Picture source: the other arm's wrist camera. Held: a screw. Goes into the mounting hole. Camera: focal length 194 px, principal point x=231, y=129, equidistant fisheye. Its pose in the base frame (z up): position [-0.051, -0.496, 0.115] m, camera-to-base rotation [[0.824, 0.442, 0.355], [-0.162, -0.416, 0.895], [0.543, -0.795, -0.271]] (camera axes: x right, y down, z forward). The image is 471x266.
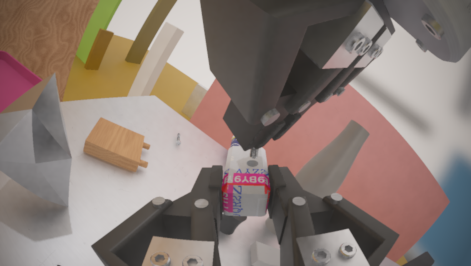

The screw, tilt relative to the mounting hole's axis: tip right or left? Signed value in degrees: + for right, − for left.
-3.5
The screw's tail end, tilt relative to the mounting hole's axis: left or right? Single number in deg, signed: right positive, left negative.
3.5
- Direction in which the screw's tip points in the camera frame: [-0.05, 0.90, 0.44]
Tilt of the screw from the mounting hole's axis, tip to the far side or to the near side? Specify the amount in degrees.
Hard to tell from this view: somewhere between 5.0° to the near side and 29.0° to the far side. I'd look again from closer, or from another side.
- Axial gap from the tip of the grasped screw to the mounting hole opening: 0.29 cm
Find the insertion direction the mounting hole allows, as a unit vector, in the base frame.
[0.56, 0.00, -0.83]
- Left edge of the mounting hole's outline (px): x=246, y=162
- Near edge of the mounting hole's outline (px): x=252, y=166
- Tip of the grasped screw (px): x=253, y=156
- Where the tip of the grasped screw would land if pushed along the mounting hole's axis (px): x=253, y=161
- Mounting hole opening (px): x=252, y=163
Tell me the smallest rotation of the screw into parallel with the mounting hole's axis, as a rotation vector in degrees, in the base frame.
[-1, -3, -1]
